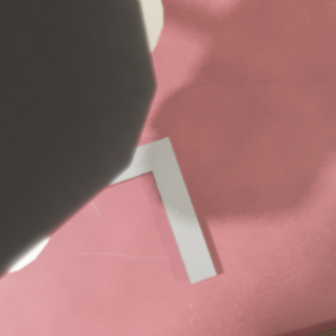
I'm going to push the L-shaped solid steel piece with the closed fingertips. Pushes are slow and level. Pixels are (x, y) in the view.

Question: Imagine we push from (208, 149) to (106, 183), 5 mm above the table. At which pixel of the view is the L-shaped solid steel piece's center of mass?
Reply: (158, 196)

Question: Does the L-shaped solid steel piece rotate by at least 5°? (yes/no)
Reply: yes
